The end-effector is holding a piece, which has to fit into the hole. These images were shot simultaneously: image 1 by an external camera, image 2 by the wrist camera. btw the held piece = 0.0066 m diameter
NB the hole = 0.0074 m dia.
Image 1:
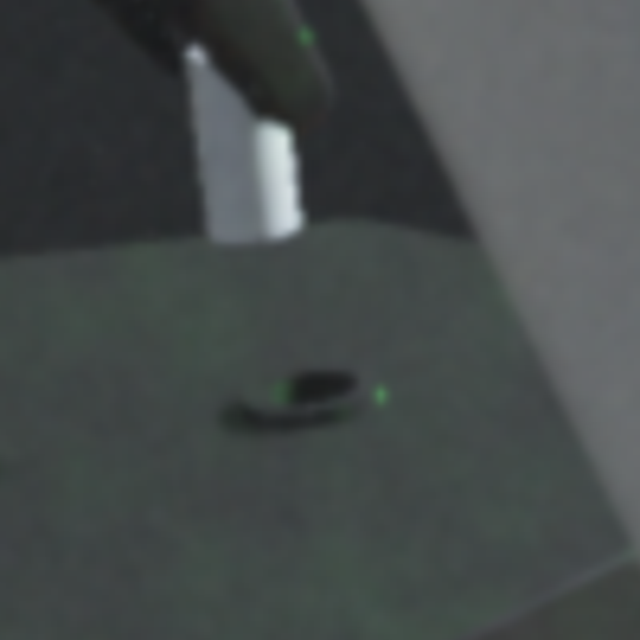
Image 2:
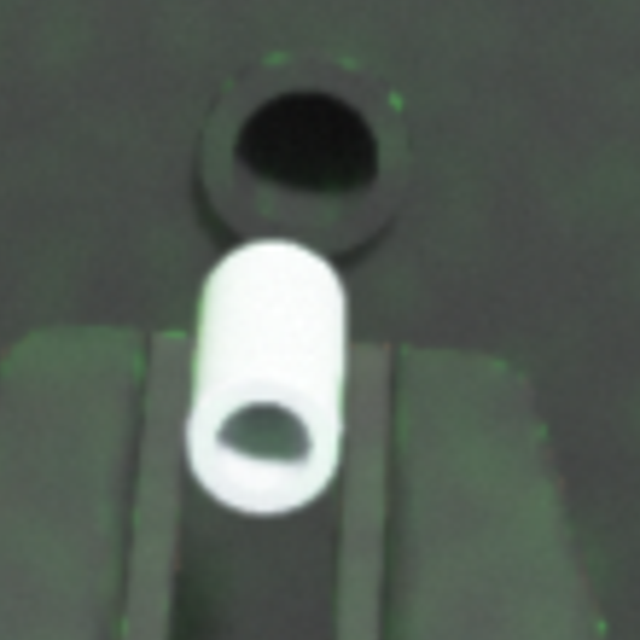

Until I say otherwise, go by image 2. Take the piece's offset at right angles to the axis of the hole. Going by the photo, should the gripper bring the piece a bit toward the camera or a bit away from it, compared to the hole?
A bit toward the camera, 3 mm.
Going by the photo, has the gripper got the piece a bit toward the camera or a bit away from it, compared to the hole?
A bit away from the camera, 3 mm.
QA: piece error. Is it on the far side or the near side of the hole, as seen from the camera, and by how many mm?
Far side, 3 mm
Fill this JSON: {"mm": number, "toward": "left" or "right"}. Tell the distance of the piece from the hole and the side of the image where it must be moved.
{"mm": 1, "toward": "right"}
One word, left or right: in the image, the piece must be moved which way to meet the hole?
right
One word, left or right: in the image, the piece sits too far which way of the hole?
left
